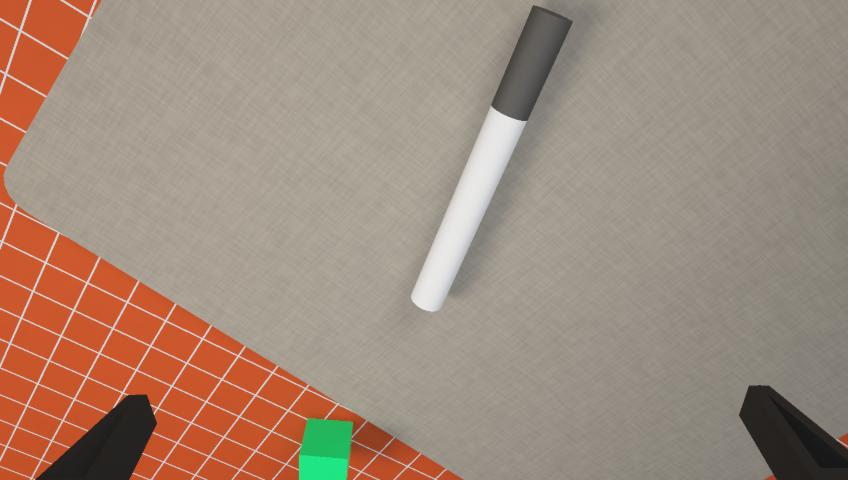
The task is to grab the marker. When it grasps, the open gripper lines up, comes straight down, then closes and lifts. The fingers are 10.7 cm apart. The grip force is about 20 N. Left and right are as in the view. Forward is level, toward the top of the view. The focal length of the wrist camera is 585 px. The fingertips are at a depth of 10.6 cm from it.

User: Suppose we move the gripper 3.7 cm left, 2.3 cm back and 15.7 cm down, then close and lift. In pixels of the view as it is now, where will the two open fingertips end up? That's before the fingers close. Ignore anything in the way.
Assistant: [226, 176] and [473, 171]

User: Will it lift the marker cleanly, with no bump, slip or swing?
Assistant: No.
